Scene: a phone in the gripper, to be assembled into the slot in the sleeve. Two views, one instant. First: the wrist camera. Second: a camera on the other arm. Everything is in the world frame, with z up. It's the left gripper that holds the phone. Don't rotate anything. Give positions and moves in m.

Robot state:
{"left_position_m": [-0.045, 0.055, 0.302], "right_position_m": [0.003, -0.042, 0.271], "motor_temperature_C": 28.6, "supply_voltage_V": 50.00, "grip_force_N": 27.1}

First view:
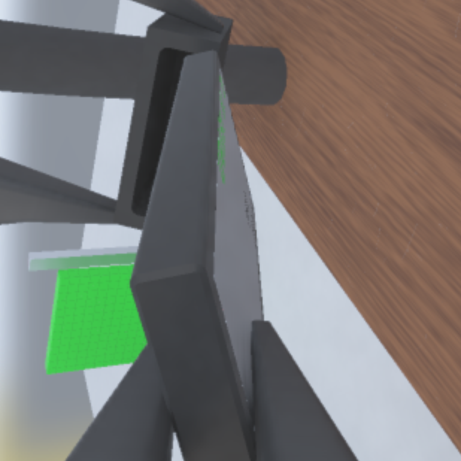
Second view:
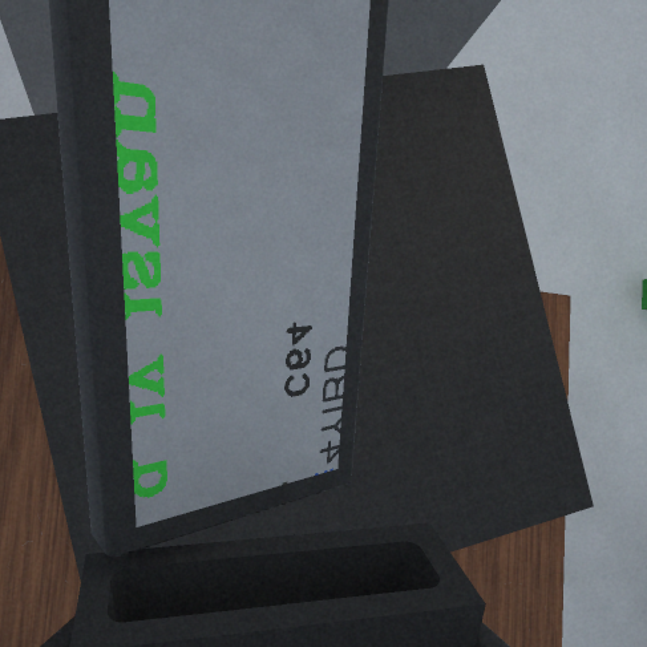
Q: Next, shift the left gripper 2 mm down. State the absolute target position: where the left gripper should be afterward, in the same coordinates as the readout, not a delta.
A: [-0.045, 0.055, 0.300]
